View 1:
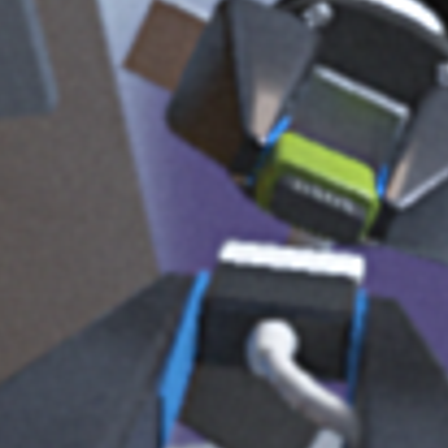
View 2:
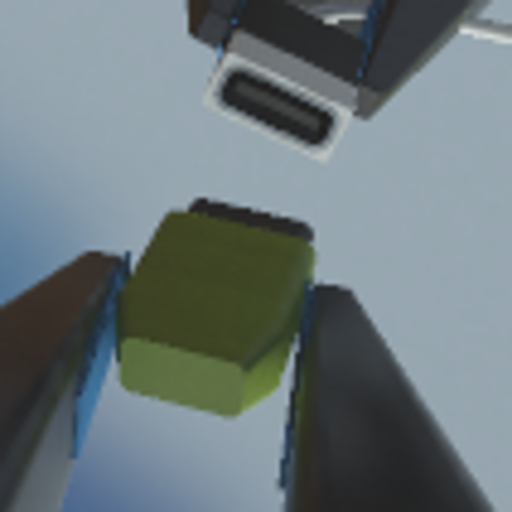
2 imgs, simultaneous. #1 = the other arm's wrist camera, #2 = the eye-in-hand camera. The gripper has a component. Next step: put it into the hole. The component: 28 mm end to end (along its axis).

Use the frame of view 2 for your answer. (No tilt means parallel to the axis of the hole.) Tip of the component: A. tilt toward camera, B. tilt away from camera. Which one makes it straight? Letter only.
B

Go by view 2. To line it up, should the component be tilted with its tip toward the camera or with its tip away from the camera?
Tilt it 2° with its tip away from the camera.

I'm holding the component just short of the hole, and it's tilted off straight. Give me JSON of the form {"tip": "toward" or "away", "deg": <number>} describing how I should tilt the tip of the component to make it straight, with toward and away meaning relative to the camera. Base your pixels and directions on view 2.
{"tip": "away", "deg": 2}

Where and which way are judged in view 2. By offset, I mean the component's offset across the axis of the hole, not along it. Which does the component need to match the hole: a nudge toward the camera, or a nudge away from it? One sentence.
It needs a nudge toward the camera.

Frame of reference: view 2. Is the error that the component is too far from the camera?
Yes

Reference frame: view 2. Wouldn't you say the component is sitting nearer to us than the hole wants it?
No

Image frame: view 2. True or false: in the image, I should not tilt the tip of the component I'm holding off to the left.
False

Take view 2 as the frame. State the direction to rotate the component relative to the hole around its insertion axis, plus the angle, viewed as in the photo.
clockwise, 19°

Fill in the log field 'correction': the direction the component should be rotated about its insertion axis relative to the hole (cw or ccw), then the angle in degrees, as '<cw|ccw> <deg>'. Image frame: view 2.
cw 19
